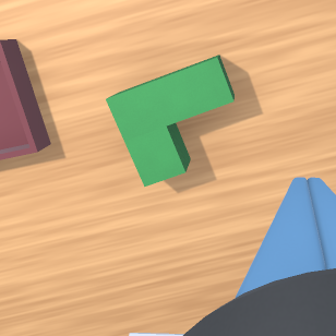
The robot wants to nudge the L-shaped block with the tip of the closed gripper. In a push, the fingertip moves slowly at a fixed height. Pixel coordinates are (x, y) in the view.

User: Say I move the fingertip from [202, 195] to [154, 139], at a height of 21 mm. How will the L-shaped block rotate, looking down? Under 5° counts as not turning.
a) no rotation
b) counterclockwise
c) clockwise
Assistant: c
